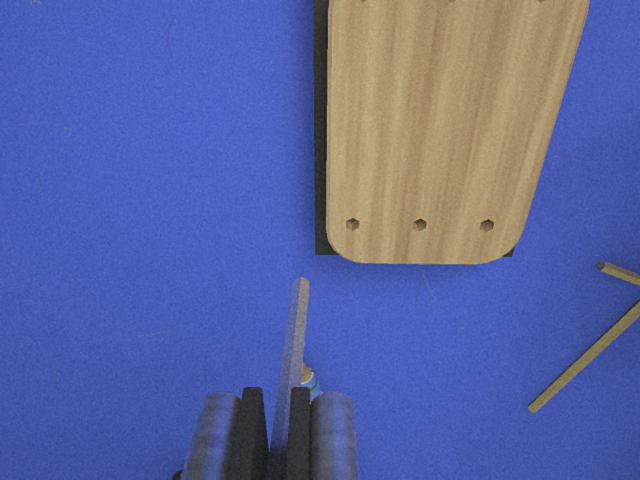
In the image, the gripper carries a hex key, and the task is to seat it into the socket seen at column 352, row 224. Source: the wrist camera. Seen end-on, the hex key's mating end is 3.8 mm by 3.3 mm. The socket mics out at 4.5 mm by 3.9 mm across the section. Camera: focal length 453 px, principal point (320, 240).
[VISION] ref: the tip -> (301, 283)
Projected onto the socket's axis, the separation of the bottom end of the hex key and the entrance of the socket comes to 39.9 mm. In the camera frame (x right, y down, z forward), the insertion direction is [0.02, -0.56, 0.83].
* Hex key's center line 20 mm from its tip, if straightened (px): (295, 359)
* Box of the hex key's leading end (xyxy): [293, 276, 309, 290]

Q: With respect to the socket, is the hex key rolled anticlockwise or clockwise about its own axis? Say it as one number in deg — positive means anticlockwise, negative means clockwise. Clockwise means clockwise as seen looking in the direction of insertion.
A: 0
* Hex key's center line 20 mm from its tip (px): (292, 359)
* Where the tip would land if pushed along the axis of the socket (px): (309, 192)

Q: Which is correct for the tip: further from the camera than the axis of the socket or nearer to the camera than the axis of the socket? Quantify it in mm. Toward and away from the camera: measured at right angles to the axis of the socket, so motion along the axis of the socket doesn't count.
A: 10.7 mm nearer

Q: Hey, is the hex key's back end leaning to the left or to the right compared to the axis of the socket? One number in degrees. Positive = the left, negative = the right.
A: 1
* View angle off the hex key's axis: 39°

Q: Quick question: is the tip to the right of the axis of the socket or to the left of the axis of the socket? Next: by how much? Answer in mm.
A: 12.3 mm left
